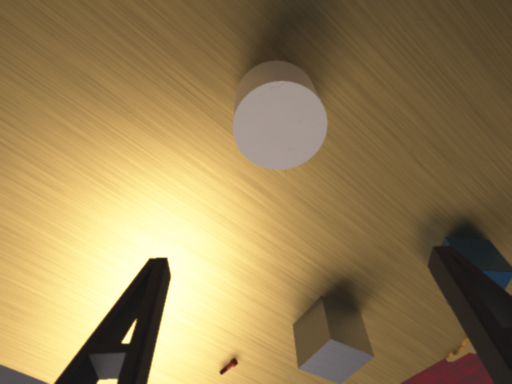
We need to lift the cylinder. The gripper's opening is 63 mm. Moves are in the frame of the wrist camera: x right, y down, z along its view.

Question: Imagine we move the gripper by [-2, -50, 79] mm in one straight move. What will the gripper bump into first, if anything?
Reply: Nothing

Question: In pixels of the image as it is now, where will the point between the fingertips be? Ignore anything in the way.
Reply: [275, 118]
